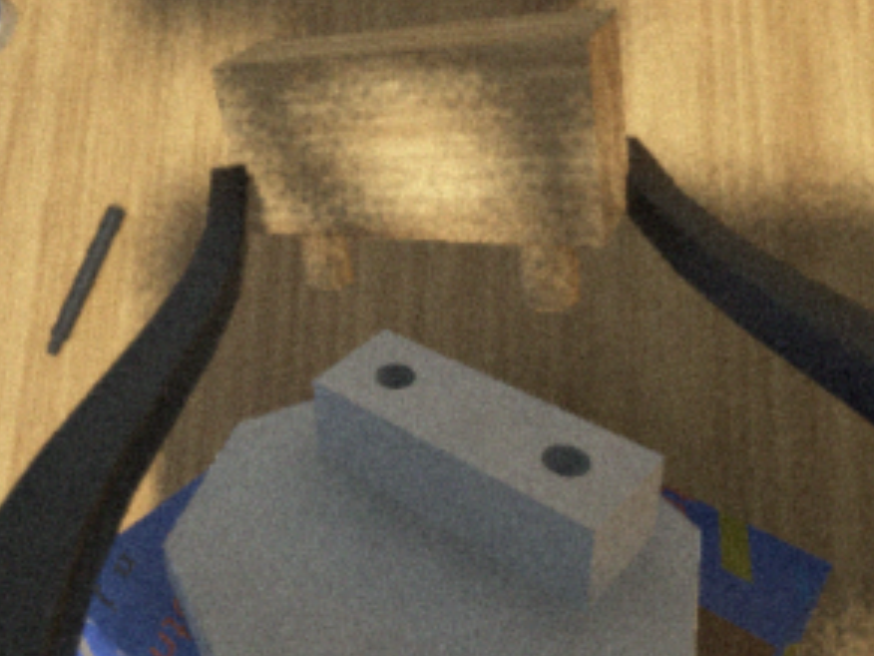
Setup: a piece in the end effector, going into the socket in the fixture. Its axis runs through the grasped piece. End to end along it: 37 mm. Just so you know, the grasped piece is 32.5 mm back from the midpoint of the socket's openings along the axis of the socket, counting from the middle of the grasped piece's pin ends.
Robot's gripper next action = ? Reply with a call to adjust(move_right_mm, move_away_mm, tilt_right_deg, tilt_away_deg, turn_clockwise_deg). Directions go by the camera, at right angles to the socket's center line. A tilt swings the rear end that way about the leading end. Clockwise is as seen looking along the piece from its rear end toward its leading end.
adjust(6.4, 12.8, 8, -6, 15)
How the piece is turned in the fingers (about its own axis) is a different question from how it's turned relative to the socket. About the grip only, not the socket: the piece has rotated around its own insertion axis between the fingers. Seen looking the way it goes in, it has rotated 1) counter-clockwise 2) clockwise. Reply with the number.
2
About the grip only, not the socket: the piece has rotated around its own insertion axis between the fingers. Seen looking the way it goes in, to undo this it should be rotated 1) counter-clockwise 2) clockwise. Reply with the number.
1
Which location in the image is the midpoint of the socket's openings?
(474, 415)
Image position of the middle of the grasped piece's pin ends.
(433, 292)
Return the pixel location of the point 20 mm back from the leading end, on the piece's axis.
(414, 161)
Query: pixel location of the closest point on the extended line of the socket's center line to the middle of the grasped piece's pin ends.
(479, 247)
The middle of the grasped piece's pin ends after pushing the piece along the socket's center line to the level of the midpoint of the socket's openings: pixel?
(432, 465)
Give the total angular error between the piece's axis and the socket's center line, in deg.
10
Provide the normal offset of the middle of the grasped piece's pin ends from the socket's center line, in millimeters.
14.3
